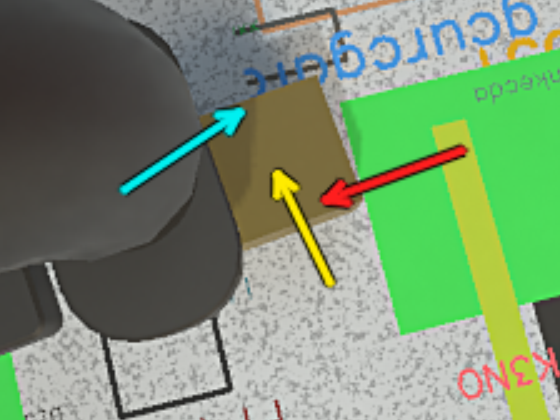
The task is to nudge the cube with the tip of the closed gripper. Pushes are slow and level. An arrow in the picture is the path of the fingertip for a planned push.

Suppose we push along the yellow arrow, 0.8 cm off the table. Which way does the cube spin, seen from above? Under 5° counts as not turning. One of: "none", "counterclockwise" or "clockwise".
none

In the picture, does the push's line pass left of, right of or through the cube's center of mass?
Through it

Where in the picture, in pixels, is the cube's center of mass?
(276, 167)

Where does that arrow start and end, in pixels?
From (330, 283) to (277, 174)
